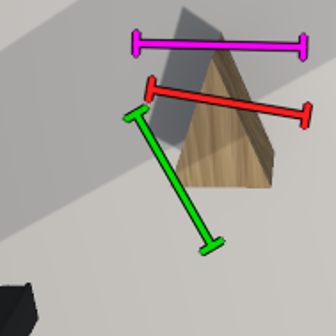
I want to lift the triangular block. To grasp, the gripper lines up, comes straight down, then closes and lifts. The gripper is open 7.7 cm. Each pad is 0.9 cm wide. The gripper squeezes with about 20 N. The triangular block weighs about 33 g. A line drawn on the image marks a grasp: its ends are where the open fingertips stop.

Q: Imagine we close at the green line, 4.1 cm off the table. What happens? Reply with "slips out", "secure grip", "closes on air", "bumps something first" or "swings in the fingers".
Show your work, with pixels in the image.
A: Open fingertips: (136, 113) and (211, 246)
Way in: clear.
Between the pads: nothing. They close 0.6 cm short of it.
Answer: closes on air
